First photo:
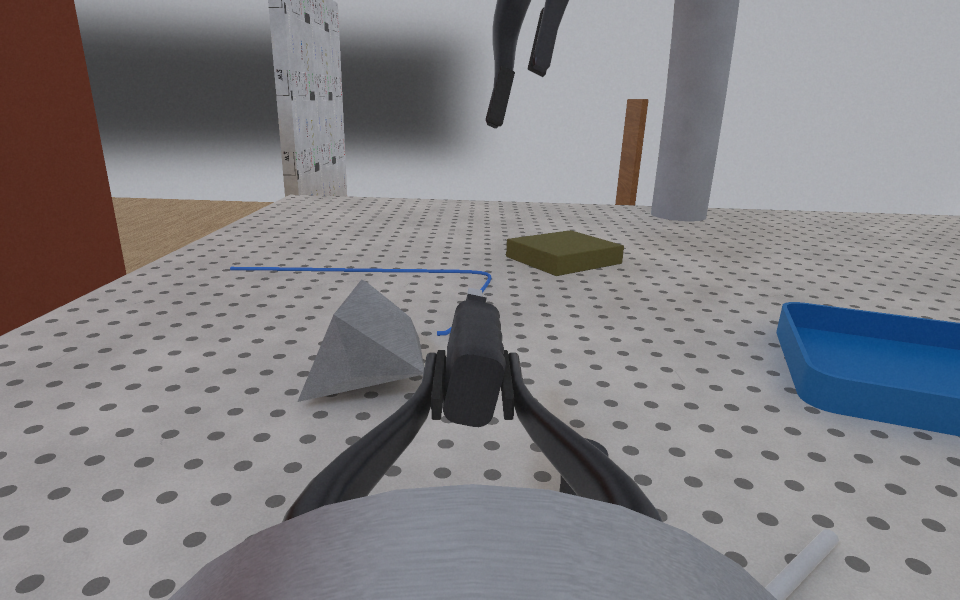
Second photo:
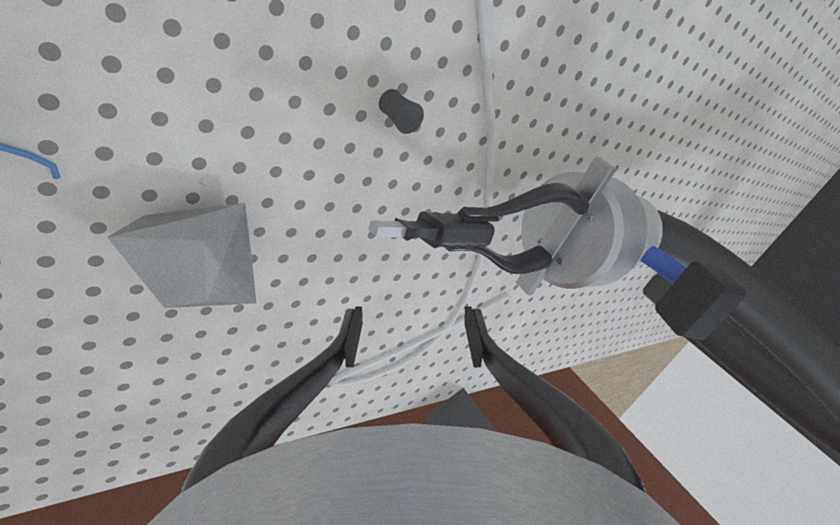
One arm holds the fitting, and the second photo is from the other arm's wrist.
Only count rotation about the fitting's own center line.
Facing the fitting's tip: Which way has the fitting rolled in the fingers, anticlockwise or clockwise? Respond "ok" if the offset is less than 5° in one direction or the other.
Anticlockwise

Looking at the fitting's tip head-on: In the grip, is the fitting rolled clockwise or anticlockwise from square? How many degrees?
Anticlockwise, 12.5°
